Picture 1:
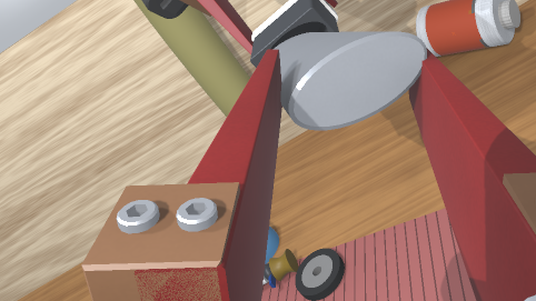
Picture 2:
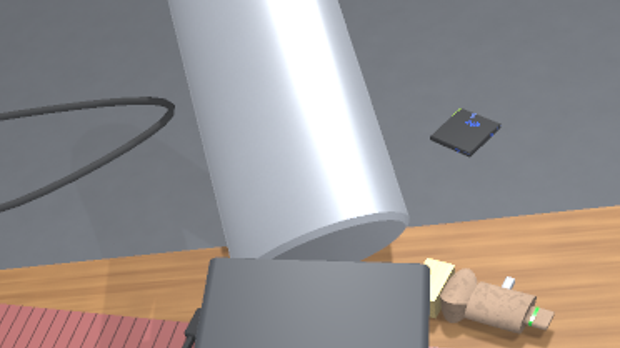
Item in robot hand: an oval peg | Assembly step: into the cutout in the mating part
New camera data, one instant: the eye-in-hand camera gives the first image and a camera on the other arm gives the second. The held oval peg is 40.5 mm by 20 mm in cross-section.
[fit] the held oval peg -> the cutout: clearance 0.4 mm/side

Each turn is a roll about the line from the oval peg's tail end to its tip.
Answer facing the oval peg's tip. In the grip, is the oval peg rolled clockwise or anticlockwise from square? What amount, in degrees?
clockwise, 25°
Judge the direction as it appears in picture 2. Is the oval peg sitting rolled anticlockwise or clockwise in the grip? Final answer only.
clockwise
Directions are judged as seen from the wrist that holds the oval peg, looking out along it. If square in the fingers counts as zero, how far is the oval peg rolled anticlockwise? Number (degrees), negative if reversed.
25
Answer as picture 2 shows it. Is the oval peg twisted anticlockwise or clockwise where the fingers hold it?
clockwise
